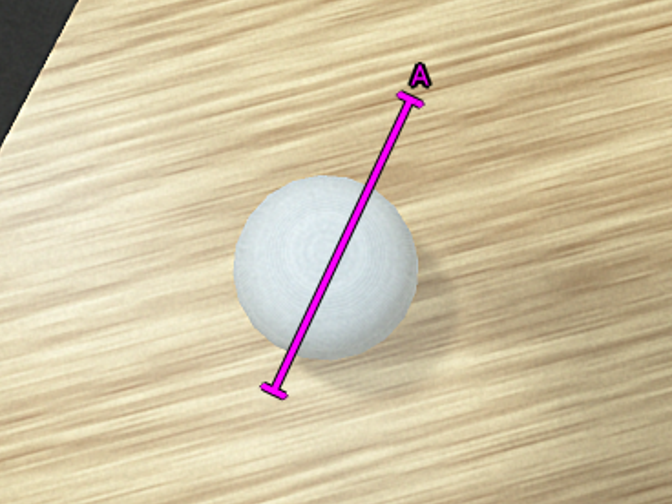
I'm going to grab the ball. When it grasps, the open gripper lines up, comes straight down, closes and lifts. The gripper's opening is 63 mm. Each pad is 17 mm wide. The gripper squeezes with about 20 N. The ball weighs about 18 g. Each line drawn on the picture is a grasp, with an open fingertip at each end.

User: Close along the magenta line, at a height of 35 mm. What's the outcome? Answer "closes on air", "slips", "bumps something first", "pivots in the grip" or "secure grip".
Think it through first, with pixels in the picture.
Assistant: Open fingertips: (273, 391) and (410, 99)
Way in: clear.
The fingers overlap it by 4 mm from their tips.
They meet a corner or a slope.
That's too steep for friction to hold.
Answer: slips
